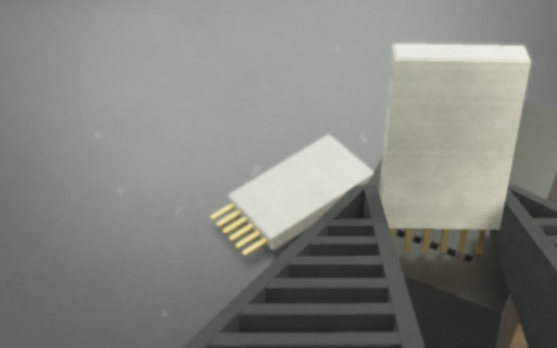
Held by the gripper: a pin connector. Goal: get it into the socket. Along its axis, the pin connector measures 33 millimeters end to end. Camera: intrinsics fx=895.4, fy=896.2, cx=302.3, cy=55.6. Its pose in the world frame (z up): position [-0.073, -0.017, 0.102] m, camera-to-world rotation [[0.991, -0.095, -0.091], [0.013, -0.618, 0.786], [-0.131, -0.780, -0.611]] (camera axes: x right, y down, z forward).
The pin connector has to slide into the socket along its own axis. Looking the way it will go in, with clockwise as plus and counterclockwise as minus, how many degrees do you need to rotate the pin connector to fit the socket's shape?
+27.4°
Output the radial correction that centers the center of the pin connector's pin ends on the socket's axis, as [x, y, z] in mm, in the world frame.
[-0.9, 2.0, 0.2]
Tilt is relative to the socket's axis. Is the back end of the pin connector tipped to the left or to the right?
right
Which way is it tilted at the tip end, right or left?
left
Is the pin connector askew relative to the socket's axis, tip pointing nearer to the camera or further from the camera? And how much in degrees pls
9.2° nearer
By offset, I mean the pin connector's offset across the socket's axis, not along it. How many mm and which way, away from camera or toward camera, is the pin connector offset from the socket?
1.8 mm toward the camera.
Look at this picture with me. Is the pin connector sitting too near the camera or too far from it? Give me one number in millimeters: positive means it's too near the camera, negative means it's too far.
+1.8 mm
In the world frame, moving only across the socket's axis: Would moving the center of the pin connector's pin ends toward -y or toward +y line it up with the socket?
+y
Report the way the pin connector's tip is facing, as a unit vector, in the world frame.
[-0.15, -0.11, -0.98]
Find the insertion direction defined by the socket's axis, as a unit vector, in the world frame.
[-0.09, 0.04, -1.00]
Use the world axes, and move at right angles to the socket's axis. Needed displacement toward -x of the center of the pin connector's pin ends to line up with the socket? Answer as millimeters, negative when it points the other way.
0.9
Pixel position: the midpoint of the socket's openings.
[425, 242]
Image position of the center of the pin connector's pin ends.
[433, 251]
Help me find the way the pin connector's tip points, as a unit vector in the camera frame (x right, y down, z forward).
[-0.02, 0.85, 0.53]
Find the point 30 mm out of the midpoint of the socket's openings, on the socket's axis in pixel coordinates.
[436, 88]
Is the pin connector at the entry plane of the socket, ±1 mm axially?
Yes
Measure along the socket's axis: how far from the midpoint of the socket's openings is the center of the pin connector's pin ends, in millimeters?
0.7 mm
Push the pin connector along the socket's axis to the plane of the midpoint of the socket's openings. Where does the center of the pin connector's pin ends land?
[433, 253]
